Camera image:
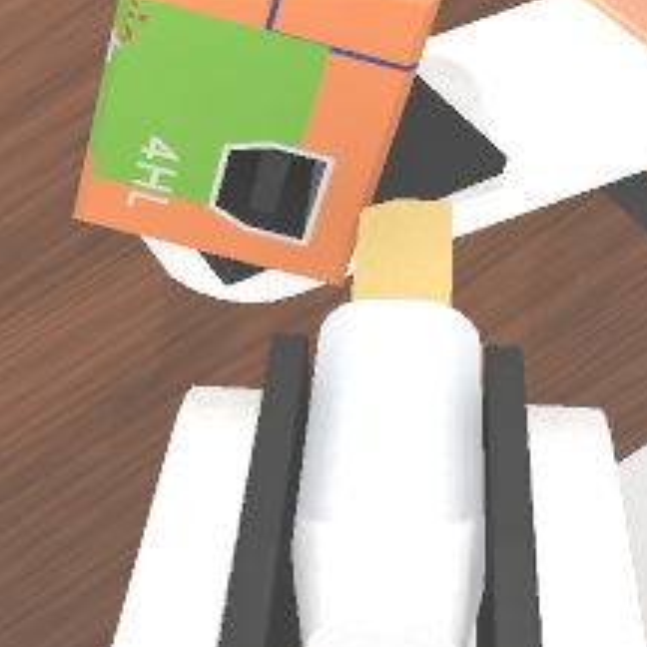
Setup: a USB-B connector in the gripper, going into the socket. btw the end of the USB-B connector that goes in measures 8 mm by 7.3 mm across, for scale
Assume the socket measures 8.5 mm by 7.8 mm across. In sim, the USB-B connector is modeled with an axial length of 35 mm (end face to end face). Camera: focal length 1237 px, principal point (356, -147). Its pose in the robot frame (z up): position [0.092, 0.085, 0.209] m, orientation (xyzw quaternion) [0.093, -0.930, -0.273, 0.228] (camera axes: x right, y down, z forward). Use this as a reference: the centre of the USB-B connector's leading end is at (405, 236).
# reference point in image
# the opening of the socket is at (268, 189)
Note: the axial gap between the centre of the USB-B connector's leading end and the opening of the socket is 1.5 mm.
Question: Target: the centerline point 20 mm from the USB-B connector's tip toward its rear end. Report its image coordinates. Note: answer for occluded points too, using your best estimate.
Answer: (394, 445)
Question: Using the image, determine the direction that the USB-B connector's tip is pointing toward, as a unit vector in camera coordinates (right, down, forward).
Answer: [0.07, -0.42, 0.91]
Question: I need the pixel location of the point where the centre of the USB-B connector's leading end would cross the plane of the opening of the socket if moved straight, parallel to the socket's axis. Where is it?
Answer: (406, 223)
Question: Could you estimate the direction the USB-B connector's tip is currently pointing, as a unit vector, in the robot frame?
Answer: [-0.47, 0.05, -0.88]
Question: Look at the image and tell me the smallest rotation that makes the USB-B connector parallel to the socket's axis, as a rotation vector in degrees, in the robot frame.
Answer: [0, 0, 0]
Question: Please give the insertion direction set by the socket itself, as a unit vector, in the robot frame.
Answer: [-0.47, 0.05, -0.88]
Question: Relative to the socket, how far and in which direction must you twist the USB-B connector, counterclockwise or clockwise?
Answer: Twist it 15° clockwise.
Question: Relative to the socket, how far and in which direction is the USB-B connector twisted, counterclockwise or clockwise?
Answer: It's twisted 15° counterclockwise.
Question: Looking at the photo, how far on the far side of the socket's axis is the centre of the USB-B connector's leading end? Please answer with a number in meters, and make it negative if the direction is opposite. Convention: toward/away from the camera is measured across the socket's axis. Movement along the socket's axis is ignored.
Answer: 0.002
